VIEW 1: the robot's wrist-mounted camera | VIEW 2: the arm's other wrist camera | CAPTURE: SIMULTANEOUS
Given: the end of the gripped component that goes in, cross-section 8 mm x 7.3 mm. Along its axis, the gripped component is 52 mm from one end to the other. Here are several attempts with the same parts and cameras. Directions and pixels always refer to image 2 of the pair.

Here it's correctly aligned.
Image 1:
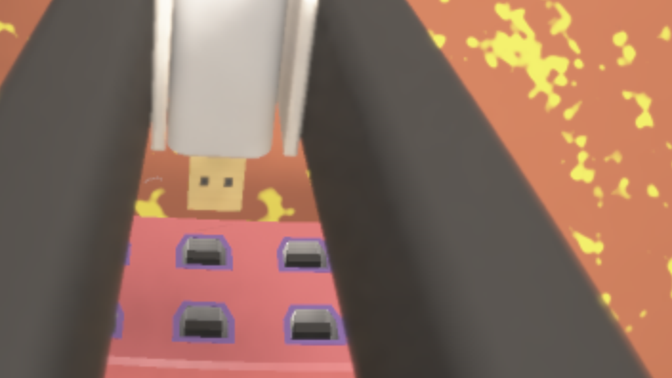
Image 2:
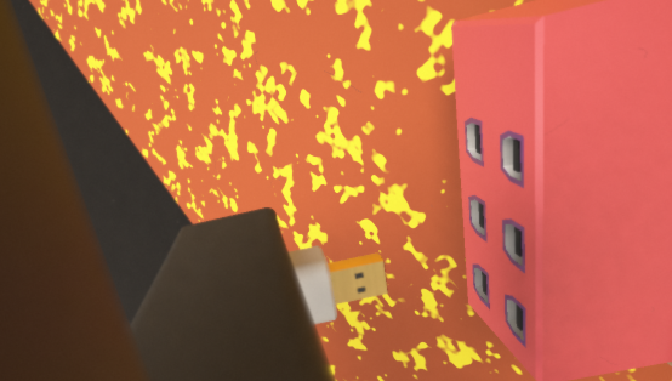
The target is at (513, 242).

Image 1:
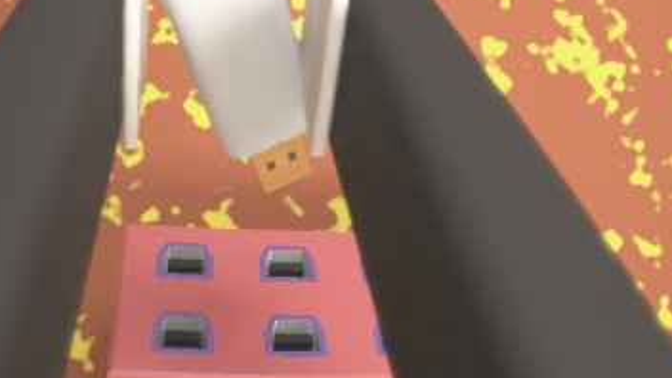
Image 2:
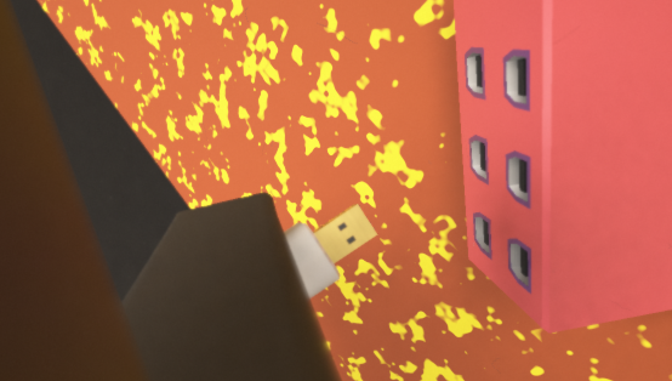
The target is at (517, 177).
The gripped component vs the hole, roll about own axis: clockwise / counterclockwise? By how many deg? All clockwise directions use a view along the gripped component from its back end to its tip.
18° counterclockwise
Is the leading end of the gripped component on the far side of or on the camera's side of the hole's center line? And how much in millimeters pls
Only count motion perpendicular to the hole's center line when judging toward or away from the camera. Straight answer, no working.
10.1 mm to the far side
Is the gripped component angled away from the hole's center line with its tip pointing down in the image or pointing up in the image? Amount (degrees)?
22° up
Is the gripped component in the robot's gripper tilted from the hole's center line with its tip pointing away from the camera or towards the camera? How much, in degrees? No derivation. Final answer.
4° away
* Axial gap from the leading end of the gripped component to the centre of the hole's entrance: 29.4 mm

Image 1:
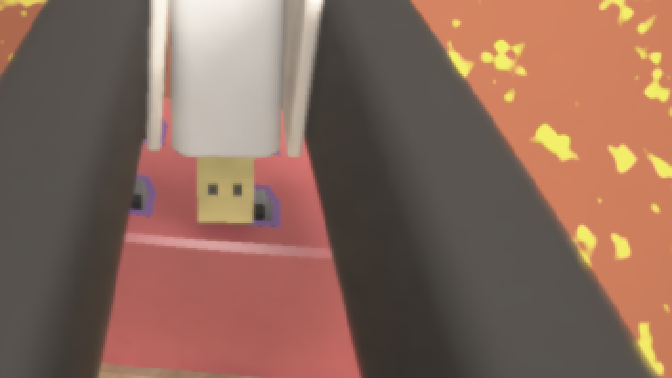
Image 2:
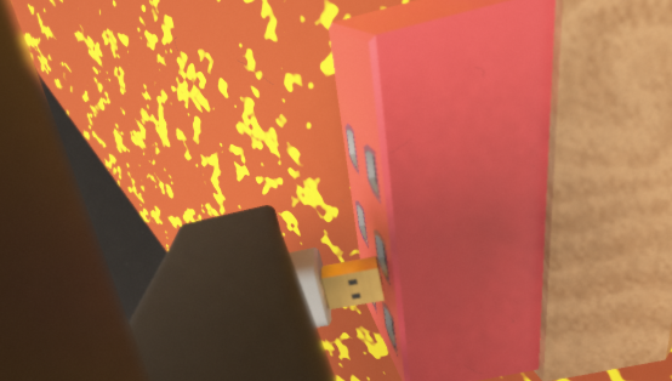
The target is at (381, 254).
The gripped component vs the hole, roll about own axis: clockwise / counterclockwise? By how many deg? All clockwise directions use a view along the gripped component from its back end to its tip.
0°
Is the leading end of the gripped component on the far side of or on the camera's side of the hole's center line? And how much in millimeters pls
2.1 mm to the camera's side
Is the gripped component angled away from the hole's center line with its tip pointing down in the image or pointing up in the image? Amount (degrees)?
2° down
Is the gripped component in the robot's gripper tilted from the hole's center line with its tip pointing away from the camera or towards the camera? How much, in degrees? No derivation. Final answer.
10° towards
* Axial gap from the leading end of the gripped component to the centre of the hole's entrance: 1.5 mm

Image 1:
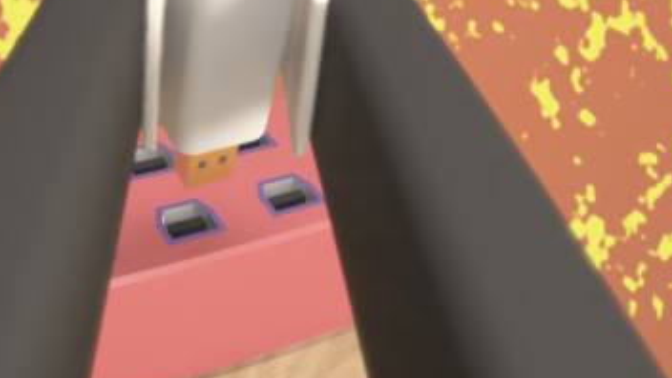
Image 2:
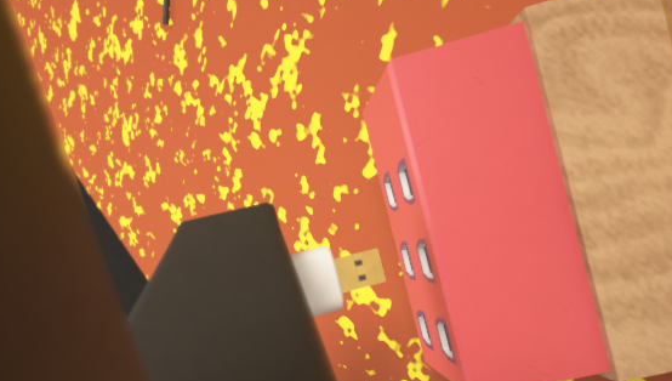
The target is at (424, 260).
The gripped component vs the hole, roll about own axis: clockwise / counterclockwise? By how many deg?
1° counterclockwise
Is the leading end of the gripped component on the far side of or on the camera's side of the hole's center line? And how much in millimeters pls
0.7 mm to the camera's side
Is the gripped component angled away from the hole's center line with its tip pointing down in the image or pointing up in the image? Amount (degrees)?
1° up
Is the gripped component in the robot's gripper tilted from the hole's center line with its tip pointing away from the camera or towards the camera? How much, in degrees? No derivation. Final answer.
15° away
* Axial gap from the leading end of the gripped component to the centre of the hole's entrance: 11.1 mm
